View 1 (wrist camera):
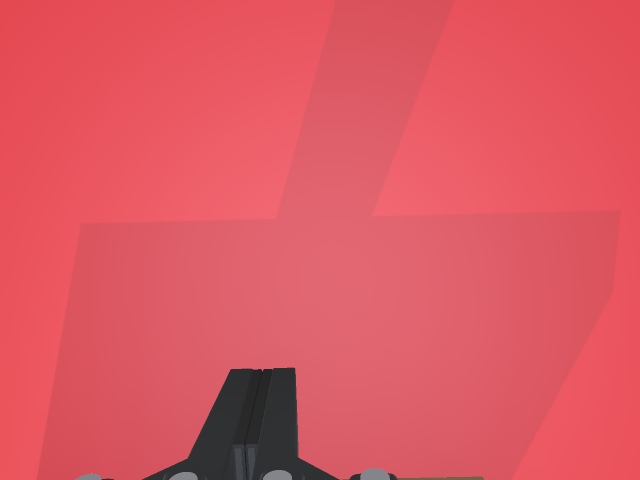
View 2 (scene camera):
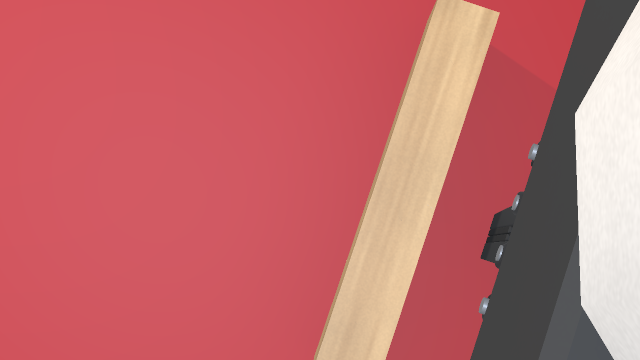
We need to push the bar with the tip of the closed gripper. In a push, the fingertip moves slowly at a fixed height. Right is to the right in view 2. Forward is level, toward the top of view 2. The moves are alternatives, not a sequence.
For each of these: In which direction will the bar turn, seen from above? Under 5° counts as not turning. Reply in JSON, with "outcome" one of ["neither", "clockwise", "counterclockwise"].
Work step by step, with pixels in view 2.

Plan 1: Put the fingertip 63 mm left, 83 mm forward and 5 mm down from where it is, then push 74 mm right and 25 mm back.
Center of mass: (403, 191)
Path: (320, 0) to (540, 73)
Looking along the push, its line passes 54 mm left of the center of mass.
Pushing on the left turns it clockwise.
Answer: {"outcome": "clockwise"}

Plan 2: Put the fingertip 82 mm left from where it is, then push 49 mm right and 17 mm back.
Center of mass: (403, 191)
Path: (262, 243) to (414, 295)
Looking along the push, its line passes 30 mm right of the center of mass.
Pushing on the right turns it counterclockwise.
Answer: {"outcome": "counterclockwise"}

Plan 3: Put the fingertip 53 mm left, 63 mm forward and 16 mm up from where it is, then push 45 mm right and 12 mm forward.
Center of mass: (403, 191)
Path: (350, 43) to (491, 5)
Looking along the push, its line passes 49 mm left of the center of mass.
Pushing on the left turns it clockwise.
Answer: {"outcome": "clockwise"}

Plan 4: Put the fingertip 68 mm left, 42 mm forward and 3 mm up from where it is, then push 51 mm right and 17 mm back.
Center of mass: (403, 191)
Path: (304, 114) to (461, 167)
Looking along the push, its line passes 14 mm left of the center of mass.
Pushing on the left turns it clockwise.
Answer: {"outcome": "clockwise"}
